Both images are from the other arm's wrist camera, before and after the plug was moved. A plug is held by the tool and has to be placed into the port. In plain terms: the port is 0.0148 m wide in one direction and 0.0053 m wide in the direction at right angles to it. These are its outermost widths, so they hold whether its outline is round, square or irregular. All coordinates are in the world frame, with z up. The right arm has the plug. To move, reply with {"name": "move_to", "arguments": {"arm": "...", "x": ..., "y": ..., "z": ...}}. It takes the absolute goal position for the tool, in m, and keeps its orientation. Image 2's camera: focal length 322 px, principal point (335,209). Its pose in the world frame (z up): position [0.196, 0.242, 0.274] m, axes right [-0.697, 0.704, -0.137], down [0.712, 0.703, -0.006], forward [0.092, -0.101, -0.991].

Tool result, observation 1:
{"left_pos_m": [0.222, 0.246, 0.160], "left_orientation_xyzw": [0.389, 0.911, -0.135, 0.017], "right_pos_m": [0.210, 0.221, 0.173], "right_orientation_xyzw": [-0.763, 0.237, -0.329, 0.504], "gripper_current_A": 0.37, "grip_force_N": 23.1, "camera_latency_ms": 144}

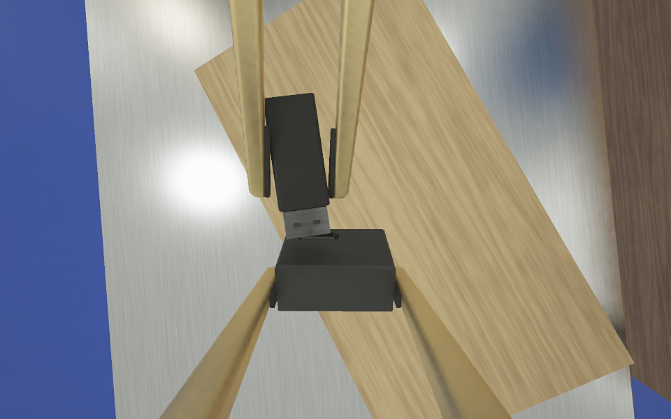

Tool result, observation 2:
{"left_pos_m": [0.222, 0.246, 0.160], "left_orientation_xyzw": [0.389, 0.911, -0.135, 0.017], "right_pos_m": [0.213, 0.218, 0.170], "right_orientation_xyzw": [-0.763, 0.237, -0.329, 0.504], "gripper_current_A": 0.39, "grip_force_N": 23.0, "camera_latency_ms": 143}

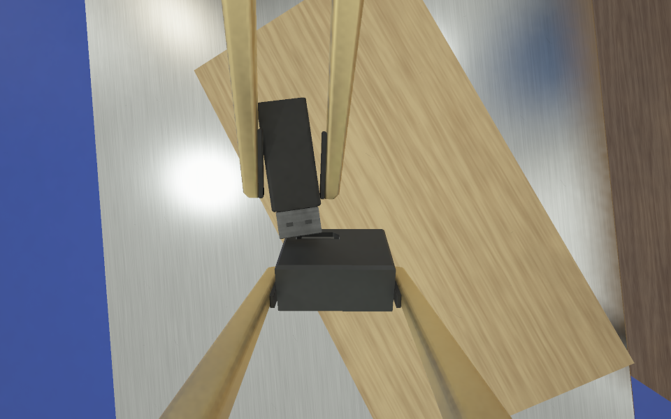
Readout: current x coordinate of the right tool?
0.213 m
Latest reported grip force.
23.0 N
